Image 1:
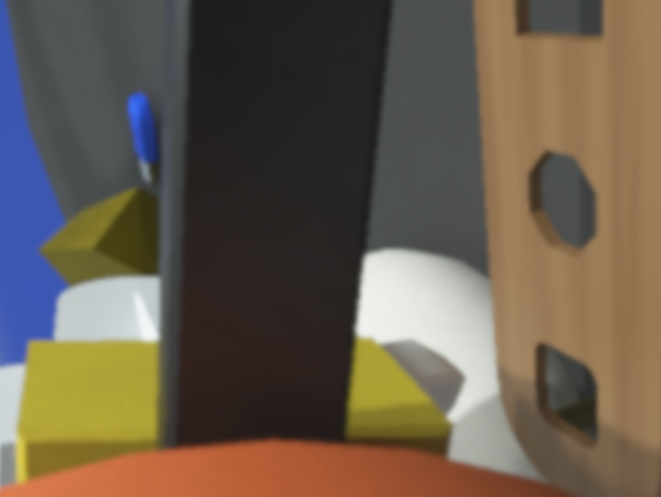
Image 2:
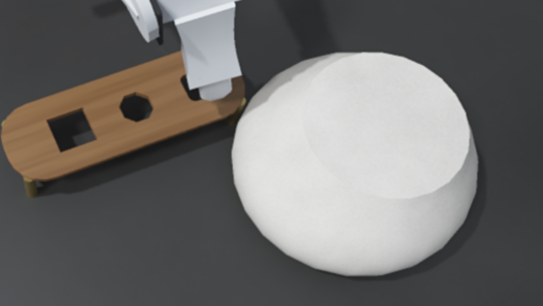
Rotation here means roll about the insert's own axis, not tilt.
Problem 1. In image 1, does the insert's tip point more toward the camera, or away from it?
away
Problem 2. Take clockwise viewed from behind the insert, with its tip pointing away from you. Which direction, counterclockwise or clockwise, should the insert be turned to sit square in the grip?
counterclockwise
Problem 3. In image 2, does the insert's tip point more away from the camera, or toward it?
away
